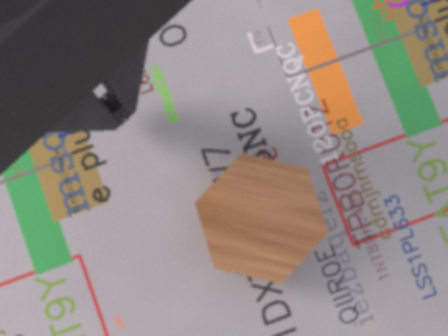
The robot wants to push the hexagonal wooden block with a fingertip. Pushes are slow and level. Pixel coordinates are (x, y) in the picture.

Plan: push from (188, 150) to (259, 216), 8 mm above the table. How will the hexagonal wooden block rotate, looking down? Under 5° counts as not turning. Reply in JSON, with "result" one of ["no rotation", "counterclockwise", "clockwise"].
{"result": "no rotation"}
